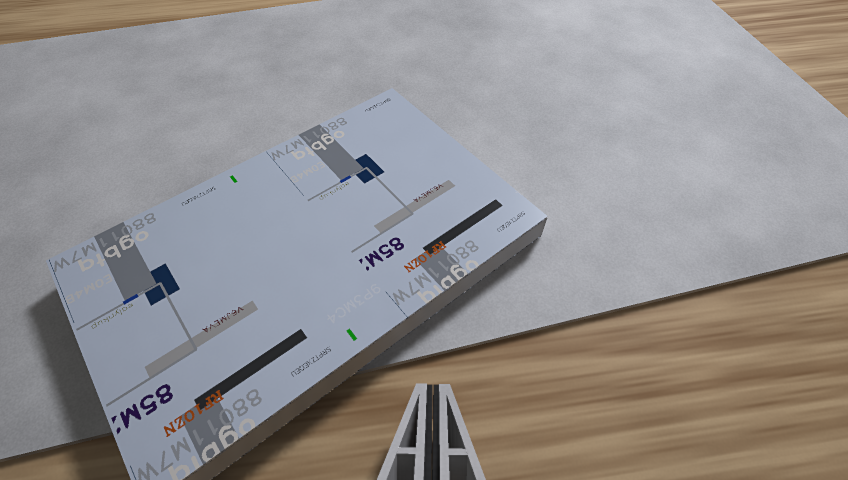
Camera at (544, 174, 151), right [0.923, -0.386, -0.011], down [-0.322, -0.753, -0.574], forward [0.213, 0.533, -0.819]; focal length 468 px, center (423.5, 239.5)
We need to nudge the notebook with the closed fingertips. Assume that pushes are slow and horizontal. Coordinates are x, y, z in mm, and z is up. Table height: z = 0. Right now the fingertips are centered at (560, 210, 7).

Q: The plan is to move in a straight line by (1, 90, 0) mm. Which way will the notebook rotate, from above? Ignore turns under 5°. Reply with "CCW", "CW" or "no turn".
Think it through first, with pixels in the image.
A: The push goes from (432, 406) to (347, 196).
In the image, it goes mostly up.
The center of mass is at (307, 247).
The push's line passes right of the center of mass.
Pushing up, right of the center of mass, turns it counterclockwise.
Answer: CCW

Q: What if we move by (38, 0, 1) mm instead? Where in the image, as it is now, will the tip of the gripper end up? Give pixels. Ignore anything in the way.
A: (542, 358)
